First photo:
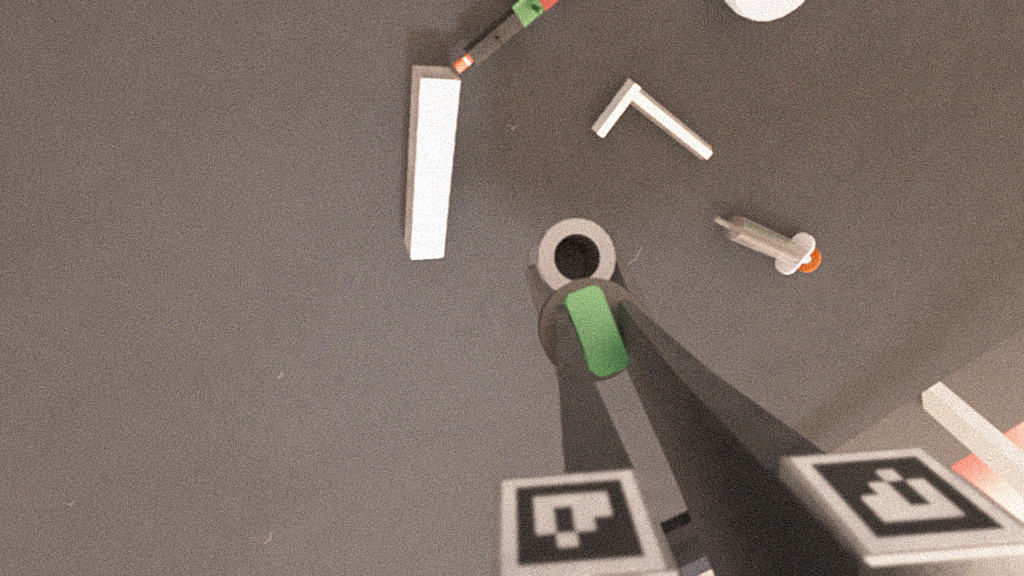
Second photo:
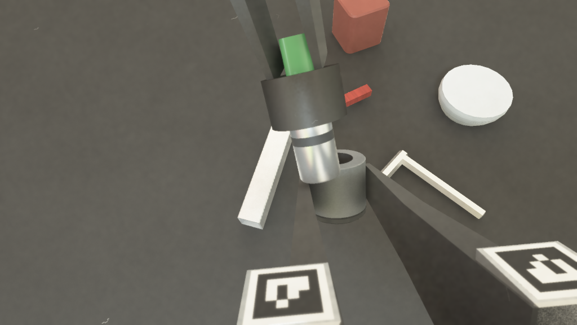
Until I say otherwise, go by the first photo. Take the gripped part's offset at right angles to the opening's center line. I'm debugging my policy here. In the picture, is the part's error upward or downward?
Downward
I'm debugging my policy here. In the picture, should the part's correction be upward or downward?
Upward
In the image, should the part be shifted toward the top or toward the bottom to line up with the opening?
Toward the top
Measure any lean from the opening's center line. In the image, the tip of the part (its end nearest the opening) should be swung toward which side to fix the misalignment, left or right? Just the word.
left
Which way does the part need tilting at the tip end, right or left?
Left
